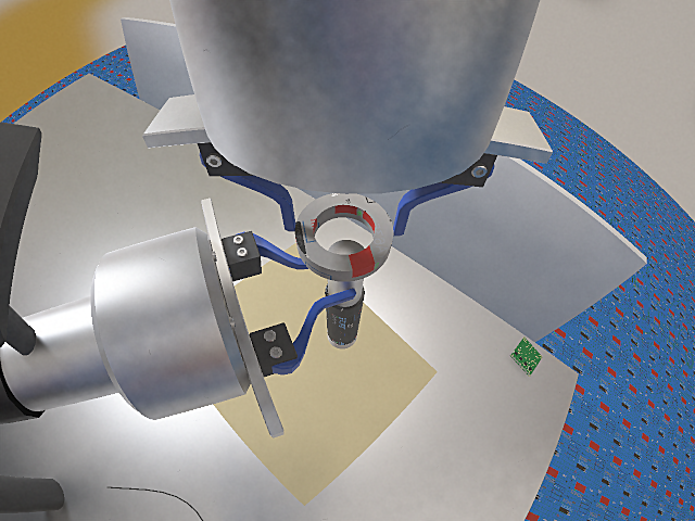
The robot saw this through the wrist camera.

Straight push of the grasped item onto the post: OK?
Yes. It's lined up and straight, so push it straight on.
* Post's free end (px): x=346, y=256
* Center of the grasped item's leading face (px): x=343, y=240
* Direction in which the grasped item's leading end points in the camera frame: [-0.01, 0.51, 0.86]
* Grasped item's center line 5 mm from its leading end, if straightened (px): x=344, y=233
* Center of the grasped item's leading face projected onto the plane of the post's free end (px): x=343, y=254
